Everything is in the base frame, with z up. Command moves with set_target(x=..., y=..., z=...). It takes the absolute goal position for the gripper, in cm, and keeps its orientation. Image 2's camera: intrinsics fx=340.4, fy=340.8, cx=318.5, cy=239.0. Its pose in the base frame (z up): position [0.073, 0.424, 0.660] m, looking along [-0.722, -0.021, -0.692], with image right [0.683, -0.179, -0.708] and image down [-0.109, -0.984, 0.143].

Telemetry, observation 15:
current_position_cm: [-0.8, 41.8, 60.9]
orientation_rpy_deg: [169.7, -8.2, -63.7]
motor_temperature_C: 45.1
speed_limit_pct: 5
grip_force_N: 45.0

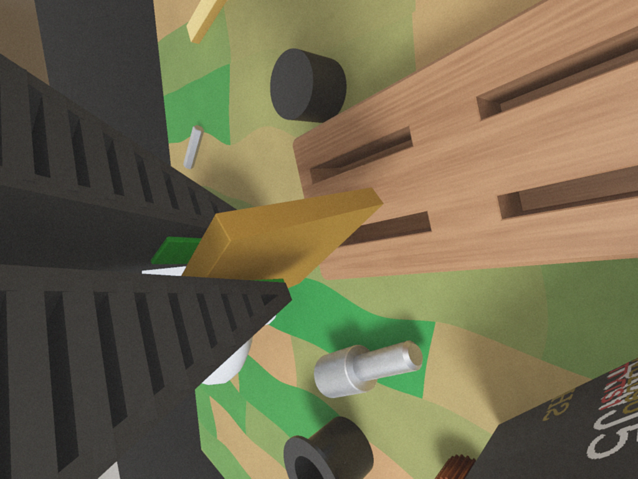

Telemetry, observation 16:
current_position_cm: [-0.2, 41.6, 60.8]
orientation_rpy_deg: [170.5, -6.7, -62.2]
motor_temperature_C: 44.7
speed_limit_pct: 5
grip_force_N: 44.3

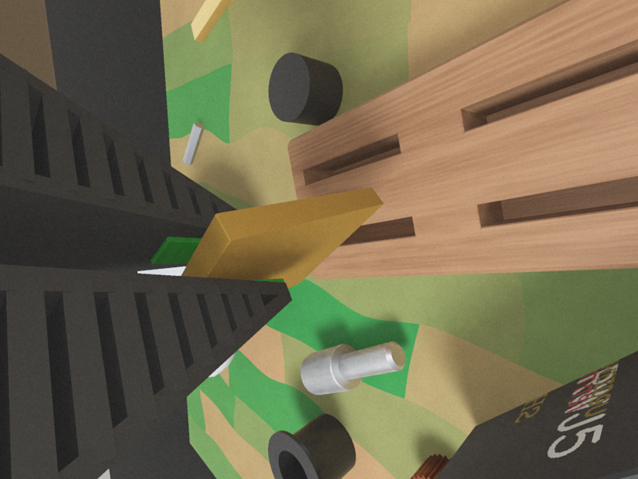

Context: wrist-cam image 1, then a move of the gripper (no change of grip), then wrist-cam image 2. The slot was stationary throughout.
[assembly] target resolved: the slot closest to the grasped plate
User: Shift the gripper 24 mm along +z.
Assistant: set_target(x=-0.2, y=41.6, z=63.2)
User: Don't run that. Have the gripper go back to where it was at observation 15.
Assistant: set_target(x=-0.8, y=41.8, z=60.9)
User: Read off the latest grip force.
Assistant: 44.3 N
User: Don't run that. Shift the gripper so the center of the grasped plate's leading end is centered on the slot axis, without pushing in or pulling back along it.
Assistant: set_target(x=-0.8, y=41.6, z=60.8)
